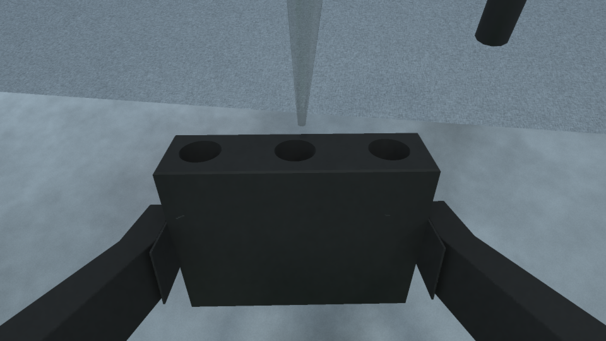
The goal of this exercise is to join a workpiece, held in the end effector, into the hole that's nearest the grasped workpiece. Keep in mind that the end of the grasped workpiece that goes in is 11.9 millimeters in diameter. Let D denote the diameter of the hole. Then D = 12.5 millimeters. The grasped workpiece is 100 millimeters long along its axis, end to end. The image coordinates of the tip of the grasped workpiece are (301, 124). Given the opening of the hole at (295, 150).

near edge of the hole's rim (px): (295, 161)
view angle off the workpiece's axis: 59°
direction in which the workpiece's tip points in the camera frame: [-0.02, 0.78, 0.62]
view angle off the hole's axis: 59°
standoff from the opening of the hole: 7 mm
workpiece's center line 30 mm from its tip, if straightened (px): (301, 13)
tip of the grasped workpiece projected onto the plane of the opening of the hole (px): (301, 145)

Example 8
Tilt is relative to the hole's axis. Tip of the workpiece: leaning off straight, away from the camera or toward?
Away

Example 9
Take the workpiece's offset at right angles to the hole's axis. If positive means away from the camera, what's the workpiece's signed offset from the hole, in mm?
+2 mm

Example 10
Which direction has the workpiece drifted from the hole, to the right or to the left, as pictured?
It has drifted to the right.

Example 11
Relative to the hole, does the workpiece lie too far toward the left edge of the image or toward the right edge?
It lies too far toward the right edge.
